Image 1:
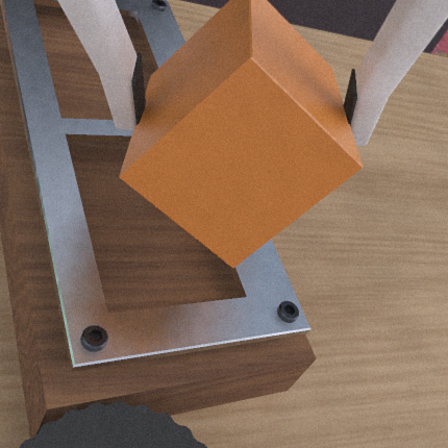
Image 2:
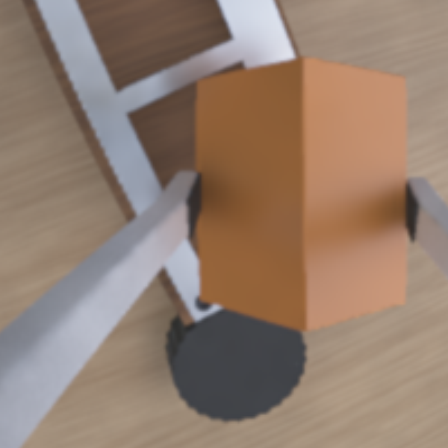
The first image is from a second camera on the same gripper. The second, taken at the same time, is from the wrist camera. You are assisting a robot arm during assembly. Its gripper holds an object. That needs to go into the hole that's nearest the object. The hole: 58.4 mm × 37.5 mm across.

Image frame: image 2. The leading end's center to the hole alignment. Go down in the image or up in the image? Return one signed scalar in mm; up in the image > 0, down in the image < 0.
-0.5
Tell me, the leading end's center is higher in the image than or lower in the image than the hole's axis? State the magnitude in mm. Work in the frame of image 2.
Higher, 0.5 mm
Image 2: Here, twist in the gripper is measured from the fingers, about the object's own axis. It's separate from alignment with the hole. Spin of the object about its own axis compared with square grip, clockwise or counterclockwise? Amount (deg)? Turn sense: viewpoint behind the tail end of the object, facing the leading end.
Counterclockwise, 2°
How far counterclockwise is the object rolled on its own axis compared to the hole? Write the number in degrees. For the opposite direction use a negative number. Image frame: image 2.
-29
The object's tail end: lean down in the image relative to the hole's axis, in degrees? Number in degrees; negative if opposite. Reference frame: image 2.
-10
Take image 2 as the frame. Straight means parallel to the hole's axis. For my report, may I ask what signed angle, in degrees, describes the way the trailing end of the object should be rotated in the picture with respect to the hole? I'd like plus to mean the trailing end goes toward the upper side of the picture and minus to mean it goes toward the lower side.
-10°
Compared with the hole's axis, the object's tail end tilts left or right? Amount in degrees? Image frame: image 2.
Right, 24°
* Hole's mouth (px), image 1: x=152, y=212
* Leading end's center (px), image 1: x=187, y=162
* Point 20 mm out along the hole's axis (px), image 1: x=175, y=163
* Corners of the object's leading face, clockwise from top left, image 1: x=150, y=76, x=235, y=152, x=232, y=269, x=117, y=177
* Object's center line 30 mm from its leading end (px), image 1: x=272, y=88
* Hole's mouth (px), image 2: x=223, y=173
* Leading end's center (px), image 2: x=250, y=188
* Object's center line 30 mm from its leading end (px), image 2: x=331, y=191
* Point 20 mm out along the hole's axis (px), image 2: x=239, y=190
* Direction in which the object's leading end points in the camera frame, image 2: [-0.70, -0.02, 0.71]
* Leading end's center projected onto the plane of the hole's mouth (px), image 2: x=232, y=171
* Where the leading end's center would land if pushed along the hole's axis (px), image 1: x=162, y=213
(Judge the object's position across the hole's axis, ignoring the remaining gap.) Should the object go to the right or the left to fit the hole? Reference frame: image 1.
It should go to the left.
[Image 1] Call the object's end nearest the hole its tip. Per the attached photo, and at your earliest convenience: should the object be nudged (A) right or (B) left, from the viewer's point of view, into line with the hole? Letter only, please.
B
